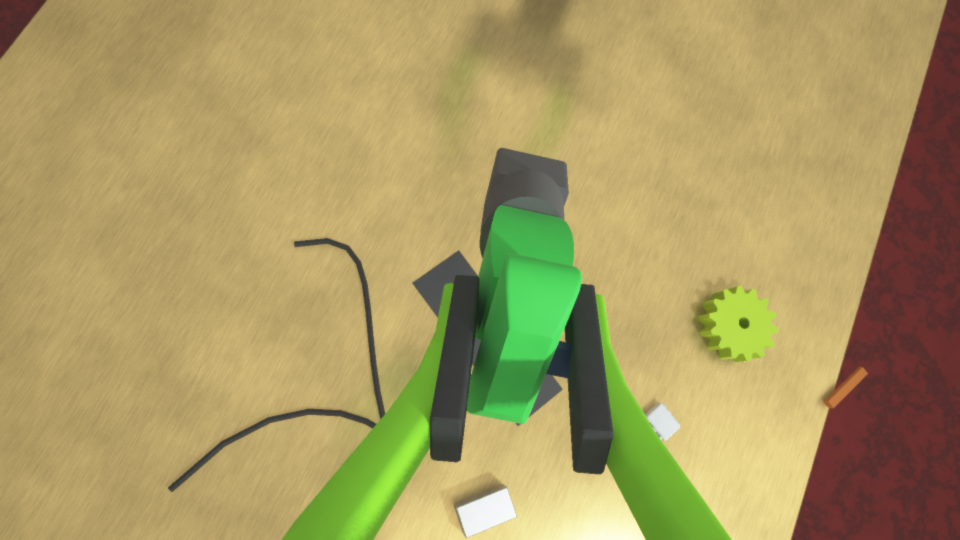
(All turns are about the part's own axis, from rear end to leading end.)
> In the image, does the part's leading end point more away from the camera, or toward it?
Away
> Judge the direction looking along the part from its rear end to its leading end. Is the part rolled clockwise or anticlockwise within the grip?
Clockwise
